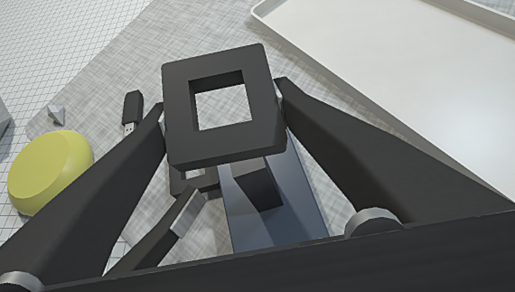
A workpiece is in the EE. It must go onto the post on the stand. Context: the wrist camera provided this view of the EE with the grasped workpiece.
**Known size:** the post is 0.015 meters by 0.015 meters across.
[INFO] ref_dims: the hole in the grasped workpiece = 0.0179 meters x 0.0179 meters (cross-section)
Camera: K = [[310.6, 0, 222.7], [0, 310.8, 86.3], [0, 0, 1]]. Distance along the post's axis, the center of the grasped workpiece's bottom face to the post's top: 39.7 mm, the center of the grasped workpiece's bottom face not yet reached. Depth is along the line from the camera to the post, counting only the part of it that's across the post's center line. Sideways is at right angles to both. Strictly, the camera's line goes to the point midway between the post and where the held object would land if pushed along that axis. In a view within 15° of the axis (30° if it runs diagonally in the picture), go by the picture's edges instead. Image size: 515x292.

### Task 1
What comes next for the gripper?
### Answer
Swing the workpiece's top 3° left and 12° to the far side, pivoting on its leading end. Turn it 5° counterclockwise, as seen from its top. Shift the workpiece 0.12 cm left and 0.15 cm to the far side. Then guide it straight on.
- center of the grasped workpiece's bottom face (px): (223, 111)
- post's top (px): (245, 156)
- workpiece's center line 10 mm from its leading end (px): (218, 99)
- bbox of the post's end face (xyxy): [225, 137, 265, 177]
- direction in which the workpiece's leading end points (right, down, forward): [0.15, 0.46, 0.88]
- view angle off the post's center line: 27°
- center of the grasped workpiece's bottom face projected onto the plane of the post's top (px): (248, 158)
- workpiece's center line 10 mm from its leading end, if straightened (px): (214, 95)
